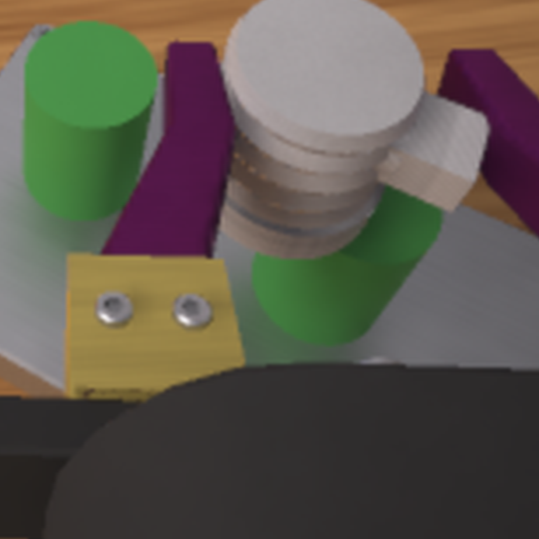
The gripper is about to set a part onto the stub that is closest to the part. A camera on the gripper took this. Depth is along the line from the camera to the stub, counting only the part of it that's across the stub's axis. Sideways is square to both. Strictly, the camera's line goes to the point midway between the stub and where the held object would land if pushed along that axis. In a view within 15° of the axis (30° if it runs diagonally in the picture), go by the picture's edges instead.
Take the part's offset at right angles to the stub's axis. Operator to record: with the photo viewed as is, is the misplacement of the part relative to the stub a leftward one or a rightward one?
Leftward
